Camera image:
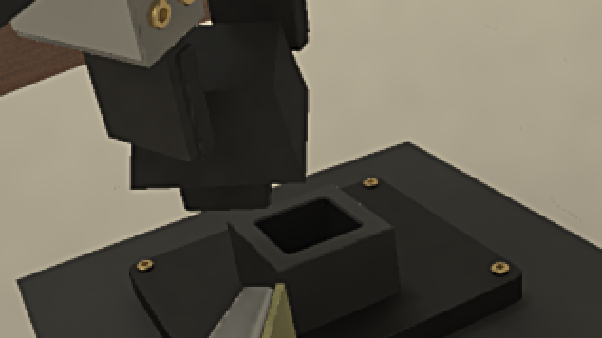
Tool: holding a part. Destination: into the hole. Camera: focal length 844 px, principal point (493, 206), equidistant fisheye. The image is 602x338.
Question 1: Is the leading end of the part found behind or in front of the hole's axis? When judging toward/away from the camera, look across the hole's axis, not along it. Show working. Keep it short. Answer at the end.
Lower end at (230, 179), hole at (307, 223)
Gap along the axis ≈ 20.2 mm
Pushed straight in, it lands at (244, 247)
Its miss has a component of 12.5 px toward the viewer
Scale that way ≈ 1.79 px/mm
Offset = 12.5 / 1.79 = 7.0 mm
Answer: In front
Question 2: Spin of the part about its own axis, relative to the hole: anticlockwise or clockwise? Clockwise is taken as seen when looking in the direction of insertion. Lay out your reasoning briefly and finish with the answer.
Across its lower end, its midline runs from (191, 181) to (270, 178)
Matched to the hole, that would run from (194, 196) to (266, 163)
So it's rolled about 30° clockwise
Answer: Clockwise
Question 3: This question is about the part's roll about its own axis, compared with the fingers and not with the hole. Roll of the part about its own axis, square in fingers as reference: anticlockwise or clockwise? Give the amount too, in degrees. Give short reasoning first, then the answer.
Across its lower end, its midline runs from (191, 181) to (270, 178)
Square in the fingers, that would run from (197, 167) to (265, 192)
So it's rolled about 27° anticlockwise
Answer: 27° anticlockwise
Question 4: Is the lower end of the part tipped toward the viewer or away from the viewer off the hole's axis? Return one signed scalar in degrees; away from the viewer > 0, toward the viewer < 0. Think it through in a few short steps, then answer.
If it were straight, the part would be seen about 66° from end-on
It's seen about 44° from end-on
Its top leans 66 - 44 = 22° toward the viewer, so its lower end points away from the viewer
Answer: 22
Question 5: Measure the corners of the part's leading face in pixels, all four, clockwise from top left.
(195, 152), (272, 149), (268, 208), (186, 211)
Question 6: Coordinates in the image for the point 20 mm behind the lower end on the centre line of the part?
(219, 121)
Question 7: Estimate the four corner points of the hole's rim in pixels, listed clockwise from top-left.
(253, 221), (324, 195), (363, 225), (288, 254)
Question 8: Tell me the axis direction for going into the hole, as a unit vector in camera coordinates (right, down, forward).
[0.04, 0.88, 0.48]
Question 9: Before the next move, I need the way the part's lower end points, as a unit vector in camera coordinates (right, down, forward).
[-0.09, 0.66, 0.75]
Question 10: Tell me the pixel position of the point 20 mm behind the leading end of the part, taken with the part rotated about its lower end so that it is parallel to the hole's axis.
(217, 106)
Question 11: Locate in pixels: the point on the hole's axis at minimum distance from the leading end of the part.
(296, 156)
